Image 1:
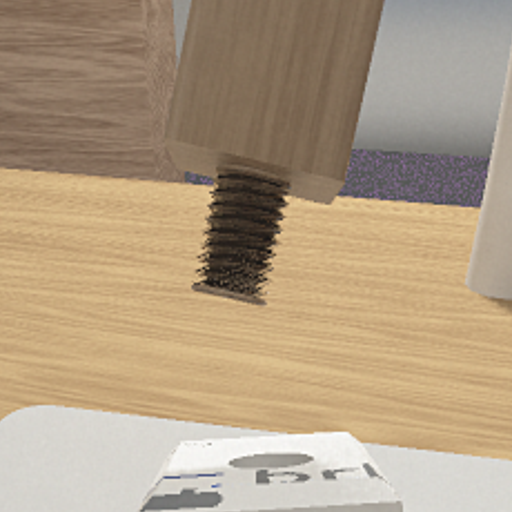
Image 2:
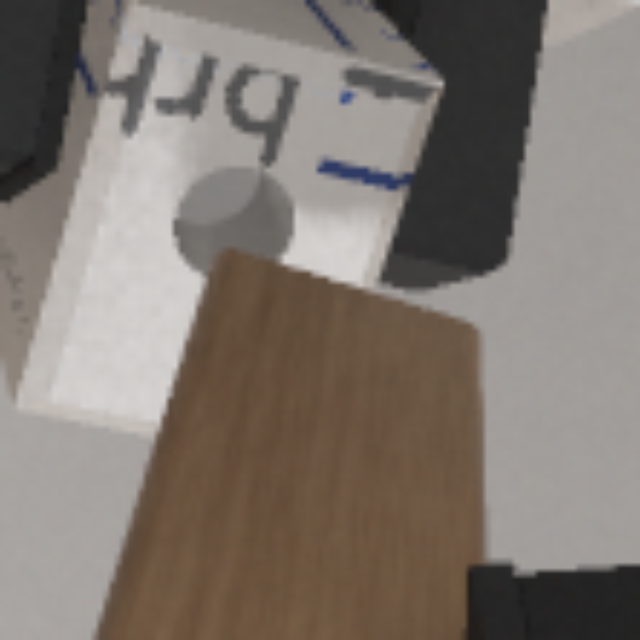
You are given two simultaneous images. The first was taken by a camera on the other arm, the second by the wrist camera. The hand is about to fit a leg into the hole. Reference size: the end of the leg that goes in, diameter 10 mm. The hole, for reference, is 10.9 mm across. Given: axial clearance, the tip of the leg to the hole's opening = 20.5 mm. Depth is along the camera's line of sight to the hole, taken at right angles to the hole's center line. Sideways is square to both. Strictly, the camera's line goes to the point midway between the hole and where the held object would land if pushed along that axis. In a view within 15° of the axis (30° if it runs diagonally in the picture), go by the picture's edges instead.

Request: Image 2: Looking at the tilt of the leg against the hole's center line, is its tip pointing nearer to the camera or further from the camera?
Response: Further
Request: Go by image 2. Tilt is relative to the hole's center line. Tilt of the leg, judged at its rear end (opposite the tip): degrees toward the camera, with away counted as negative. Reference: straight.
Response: 10°
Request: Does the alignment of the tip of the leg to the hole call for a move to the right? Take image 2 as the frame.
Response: No
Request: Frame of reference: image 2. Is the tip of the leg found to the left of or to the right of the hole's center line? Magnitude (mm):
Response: 1.6 mm right
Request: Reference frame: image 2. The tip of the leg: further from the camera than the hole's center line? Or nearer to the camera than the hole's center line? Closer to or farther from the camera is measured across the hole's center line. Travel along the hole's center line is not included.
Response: Further
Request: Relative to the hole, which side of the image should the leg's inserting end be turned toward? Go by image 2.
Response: Left
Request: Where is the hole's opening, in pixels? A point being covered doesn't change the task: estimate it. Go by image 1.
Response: (270, 460)
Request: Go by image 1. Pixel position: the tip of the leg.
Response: (228, 298)
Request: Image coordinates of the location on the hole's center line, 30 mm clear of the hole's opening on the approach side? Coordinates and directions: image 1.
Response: (256, 217)
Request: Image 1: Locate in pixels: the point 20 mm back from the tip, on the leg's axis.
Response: (262, 137)
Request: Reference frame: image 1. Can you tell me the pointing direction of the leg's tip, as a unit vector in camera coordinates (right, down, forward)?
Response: [-0.22, 0.97, 0.12]
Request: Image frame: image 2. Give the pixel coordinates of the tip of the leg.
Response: (321, 341)
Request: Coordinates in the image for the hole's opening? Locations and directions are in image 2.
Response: (234, 224)
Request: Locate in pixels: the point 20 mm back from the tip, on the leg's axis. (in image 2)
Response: (306, 434)
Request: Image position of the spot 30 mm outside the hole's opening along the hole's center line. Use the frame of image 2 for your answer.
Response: (305, 355)
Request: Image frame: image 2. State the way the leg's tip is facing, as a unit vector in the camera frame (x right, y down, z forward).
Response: [0.06, -0.33, 0.94]
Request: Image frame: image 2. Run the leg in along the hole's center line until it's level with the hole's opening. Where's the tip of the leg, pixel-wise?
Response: (271, 253)
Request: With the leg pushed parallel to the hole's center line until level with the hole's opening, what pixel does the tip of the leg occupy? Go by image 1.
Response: (239, 459)
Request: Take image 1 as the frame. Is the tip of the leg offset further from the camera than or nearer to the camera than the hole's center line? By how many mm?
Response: 1.9 mm further
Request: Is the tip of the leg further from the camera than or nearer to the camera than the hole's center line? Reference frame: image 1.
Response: Further
